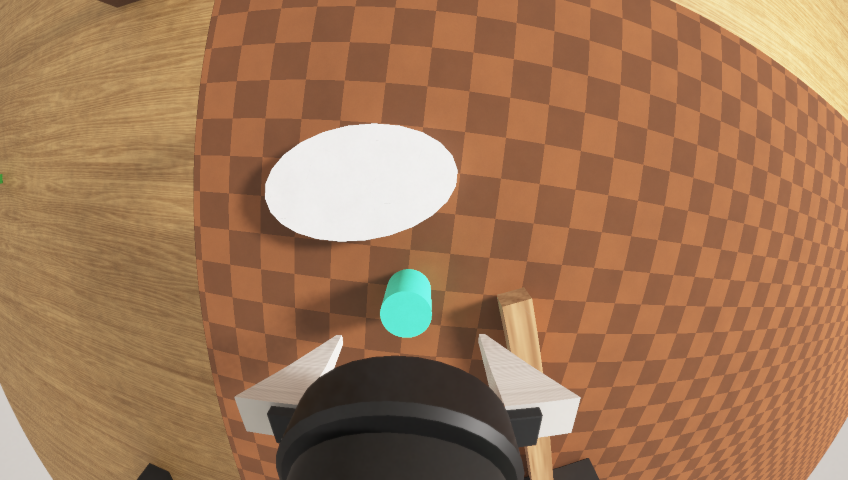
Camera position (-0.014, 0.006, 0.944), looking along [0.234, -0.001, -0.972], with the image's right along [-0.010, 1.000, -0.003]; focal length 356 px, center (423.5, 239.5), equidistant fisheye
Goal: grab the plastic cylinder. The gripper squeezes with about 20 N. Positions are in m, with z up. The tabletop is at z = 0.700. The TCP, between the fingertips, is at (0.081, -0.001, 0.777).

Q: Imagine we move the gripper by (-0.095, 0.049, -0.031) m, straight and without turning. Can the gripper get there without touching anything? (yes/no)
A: yes
